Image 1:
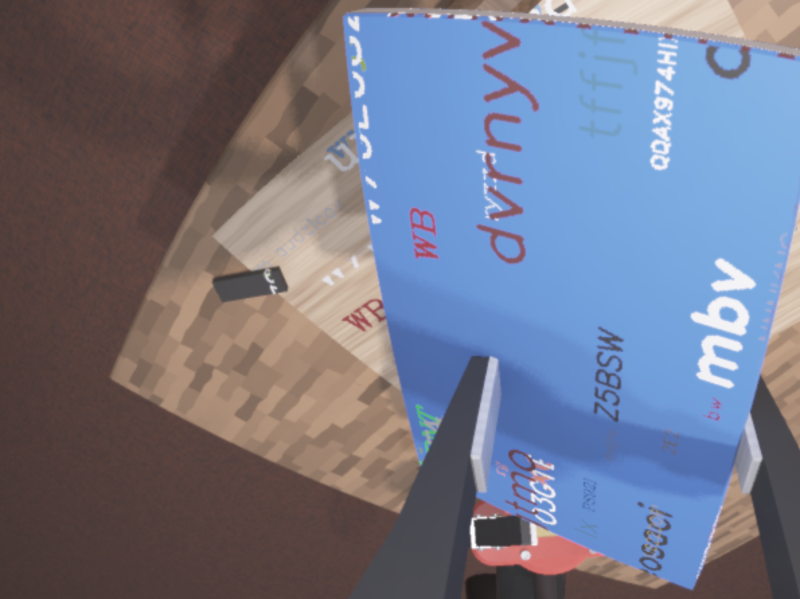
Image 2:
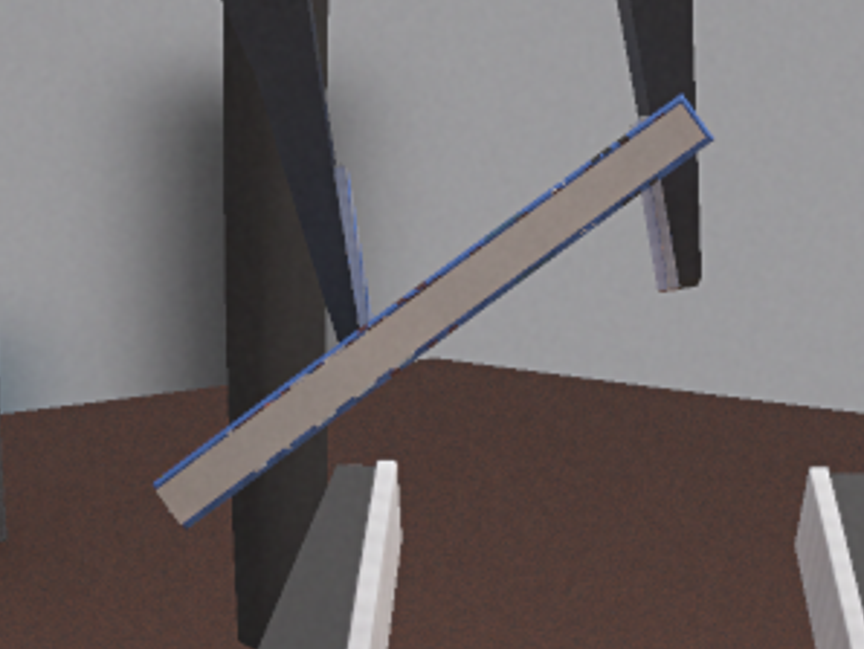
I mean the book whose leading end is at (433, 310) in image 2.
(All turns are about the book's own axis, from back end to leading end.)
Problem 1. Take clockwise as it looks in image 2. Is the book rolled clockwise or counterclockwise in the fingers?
Counterclockwise
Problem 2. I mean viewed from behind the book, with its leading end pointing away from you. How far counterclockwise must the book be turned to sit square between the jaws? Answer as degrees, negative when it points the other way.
27
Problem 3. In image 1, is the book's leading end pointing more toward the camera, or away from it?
Away
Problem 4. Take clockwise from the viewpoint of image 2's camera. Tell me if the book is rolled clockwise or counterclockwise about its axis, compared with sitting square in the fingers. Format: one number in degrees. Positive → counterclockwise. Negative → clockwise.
27
